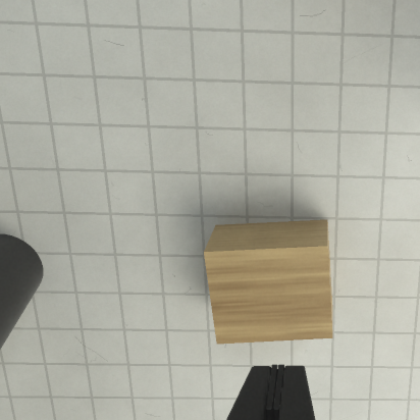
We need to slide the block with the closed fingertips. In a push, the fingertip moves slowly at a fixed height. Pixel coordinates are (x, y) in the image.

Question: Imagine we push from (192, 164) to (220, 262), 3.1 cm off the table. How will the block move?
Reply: It slides, and turns counterclockwise by about 10° (seen from above).
